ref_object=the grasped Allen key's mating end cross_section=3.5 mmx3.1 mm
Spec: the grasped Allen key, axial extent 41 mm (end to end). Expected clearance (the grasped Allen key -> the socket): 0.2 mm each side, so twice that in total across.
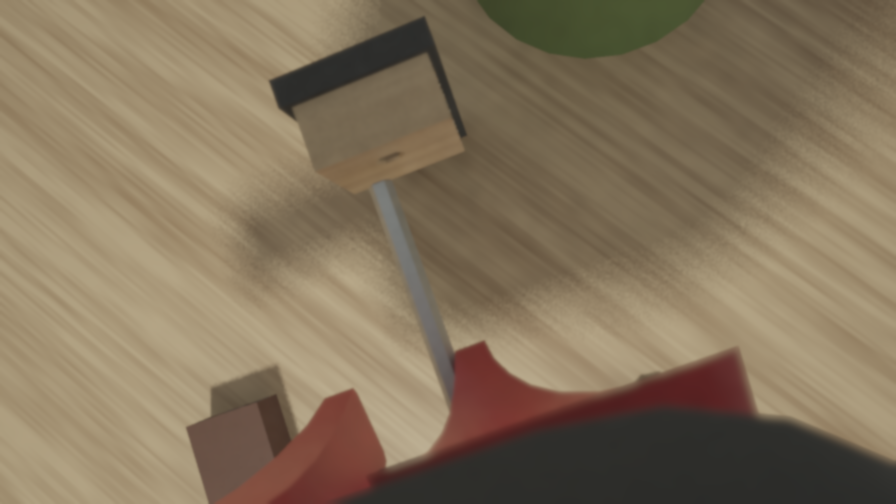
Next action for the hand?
Move the grasped Allen key 2.7 mm right and 0.7 mm away from the camera. Then slide it straight in.

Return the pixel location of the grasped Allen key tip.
[379, 183]

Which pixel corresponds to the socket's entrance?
[390, 158]

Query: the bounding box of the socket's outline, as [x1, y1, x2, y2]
[378, 153, 403, 163]

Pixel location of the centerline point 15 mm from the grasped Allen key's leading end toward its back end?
[415, 281]

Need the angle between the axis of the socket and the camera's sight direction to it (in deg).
75

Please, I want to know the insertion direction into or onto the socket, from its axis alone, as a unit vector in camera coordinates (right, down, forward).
[-0.34, -0.93, 0.09]

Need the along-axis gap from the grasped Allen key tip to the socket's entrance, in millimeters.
3.1

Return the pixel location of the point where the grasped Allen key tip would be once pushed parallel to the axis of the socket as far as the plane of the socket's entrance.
[372, 163]

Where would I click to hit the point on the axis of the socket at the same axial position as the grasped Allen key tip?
[397, 178]
